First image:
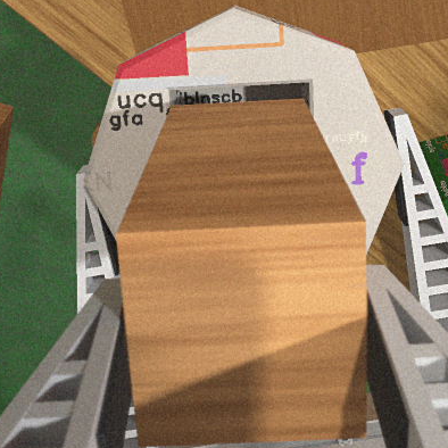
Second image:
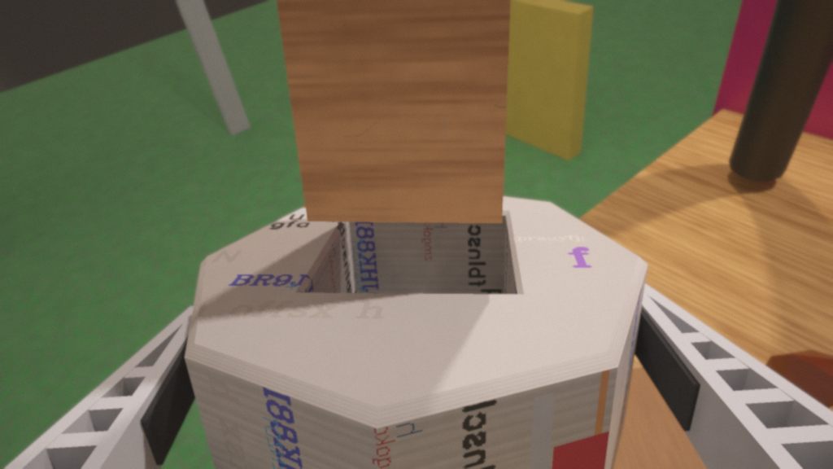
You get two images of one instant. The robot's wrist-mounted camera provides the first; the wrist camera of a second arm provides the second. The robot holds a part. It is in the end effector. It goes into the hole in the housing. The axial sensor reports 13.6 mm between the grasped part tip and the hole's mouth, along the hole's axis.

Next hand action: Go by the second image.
Tilt the part's tail end 2 degrees to the far side, pivoting on its leading end. Then slide it straight in.

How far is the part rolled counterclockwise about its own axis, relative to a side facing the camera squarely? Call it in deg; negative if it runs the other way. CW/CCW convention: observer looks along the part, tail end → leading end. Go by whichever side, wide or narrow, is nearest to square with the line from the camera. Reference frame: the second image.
-7

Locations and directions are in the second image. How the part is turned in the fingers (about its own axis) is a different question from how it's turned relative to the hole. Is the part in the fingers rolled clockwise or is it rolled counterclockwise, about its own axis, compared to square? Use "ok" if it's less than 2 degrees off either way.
ok
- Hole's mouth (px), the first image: [242, 155]
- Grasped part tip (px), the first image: [240, 165]
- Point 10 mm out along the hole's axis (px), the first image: [242, 163]
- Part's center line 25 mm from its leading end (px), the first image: [241, 192]
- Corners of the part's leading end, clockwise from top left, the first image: [171, 105], [303, 98], [306, 223], [181, 229]
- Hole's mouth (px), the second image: [418, 245]
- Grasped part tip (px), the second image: [413, 187]
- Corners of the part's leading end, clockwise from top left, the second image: [349, 161], [495, 161], [502, 223], [307, 221]
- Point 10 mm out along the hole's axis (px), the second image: [416, 203]
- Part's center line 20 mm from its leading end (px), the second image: [409, 92]
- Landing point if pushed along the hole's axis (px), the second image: [416, 245]
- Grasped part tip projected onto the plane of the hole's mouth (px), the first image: [241, 155]
